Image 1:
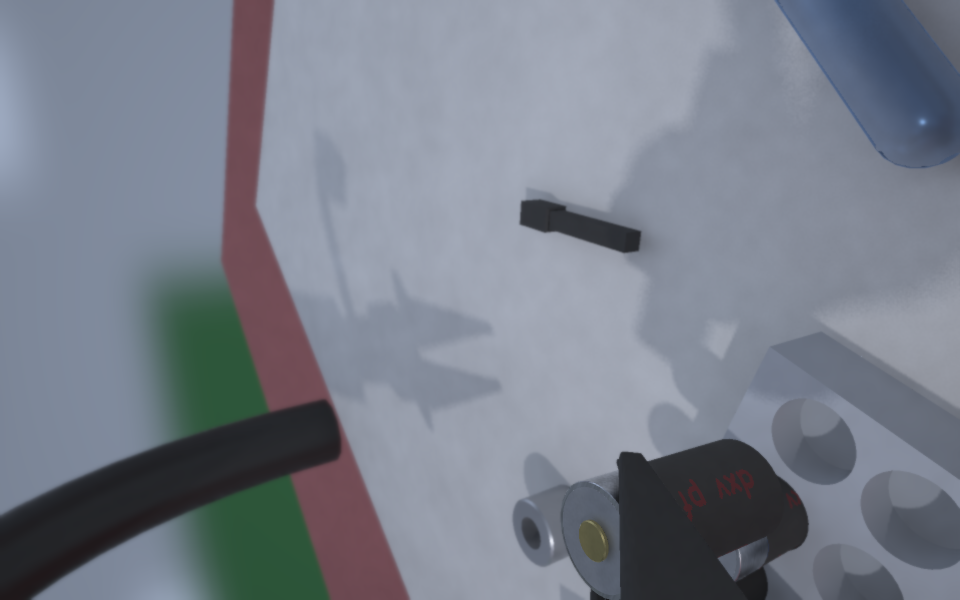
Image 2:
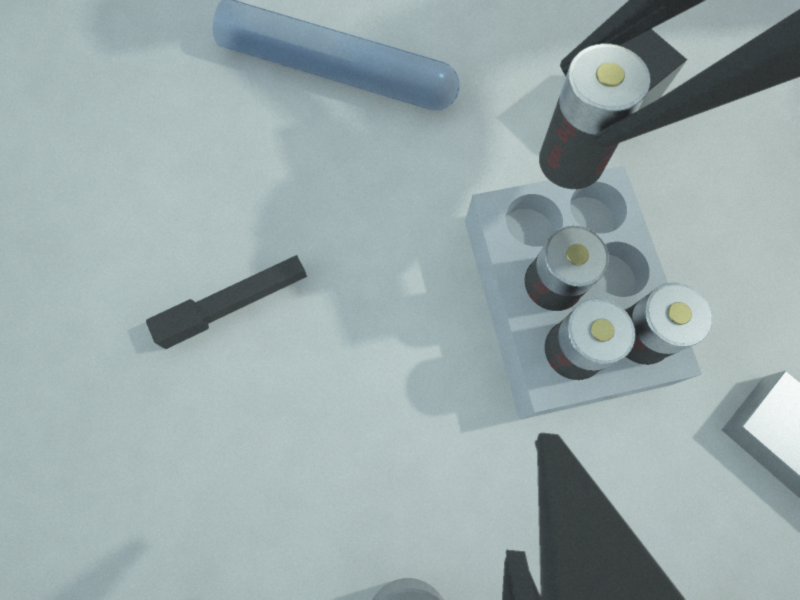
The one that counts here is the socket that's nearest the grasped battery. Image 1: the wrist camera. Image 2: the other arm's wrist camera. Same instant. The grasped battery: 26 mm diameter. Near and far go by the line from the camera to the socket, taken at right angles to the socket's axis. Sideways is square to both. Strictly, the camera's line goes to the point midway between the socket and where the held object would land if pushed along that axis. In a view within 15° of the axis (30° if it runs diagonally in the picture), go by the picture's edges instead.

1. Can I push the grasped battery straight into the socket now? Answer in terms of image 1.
No. Swing the grasped battery's back end 3° toward the bottom of the picture, pivoting on its tip. Shift the grasped battery 3.2 mm toward the top of the picture and 5.8 mm to the far side. Then push it straight in.
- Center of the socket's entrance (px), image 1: [811, 441]
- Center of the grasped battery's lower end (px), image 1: [739, 487]
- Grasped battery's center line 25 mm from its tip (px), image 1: [673, 511]
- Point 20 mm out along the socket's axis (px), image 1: [772, 458]
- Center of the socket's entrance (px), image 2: [534, 219]
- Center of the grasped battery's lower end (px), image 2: [571, 161]
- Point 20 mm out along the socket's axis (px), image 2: [545, 200]
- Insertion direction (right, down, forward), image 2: [-0.02, 0.30, 0.95]
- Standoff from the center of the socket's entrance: 44.7 mm
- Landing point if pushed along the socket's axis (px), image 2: [543, 210]
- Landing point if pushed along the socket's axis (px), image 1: [832, 444]

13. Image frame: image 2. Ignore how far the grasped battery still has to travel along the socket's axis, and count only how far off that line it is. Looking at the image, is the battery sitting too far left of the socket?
No
